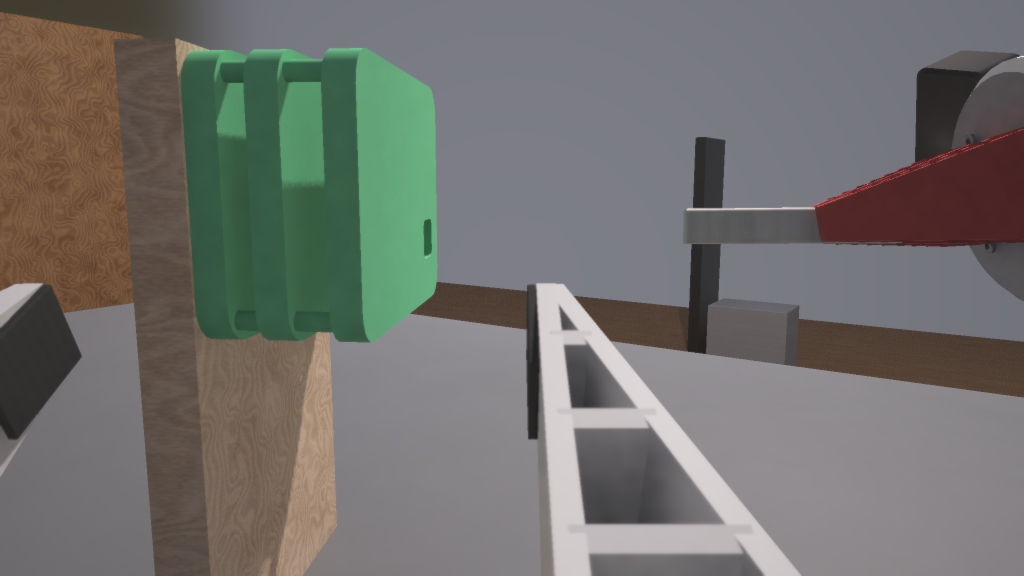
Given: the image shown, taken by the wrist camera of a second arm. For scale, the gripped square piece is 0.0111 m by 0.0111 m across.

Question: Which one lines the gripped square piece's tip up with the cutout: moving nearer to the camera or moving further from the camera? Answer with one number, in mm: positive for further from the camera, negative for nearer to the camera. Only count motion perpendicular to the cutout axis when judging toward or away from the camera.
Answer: -2

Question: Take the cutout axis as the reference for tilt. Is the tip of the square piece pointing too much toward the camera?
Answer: No

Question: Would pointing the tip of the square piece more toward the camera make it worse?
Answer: No

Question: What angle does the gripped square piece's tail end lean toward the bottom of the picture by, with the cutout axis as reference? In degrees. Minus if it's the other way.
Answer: -1

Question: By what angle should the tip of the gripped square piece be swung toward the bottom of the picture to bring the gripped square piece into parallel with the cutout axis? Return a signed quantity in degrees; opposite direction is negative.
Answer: -1

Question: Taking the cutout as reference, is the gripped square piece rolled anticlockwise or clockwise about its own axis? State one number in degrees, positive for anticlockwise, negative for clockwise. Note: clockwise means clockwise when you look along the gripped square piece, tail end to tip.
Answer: -7
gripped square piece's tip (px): [684, 226]
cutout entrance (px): [427, 238]
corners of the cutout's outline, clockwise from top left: [423, 220], [431, 218], [431, 255], [424, 259]
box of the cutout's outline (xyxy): [423, 218, 431, 259]
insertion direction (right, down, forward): [-1.00, -0.01, 0.09]
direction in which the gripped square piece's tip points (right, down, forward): [-0.99, 0.00, 0.14]
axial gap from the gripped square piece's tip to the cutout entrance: 85 mm
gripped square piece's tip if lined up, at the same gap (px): [685, 240]
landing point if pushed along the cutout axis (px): [429, 224]
